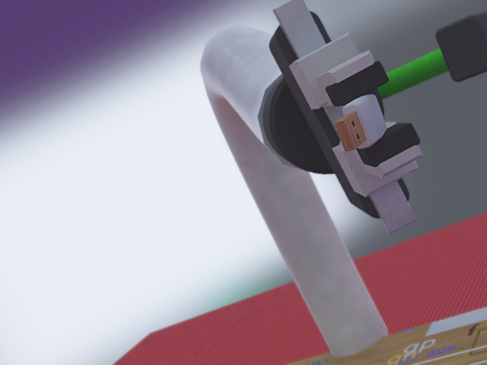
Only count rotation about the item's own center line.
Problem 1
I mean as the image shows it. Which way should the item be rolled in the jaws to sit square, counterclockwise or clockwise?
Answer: counterclockwise
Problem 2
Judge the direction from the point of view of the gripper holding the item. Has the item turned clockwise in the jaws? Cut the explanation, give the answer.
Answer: no
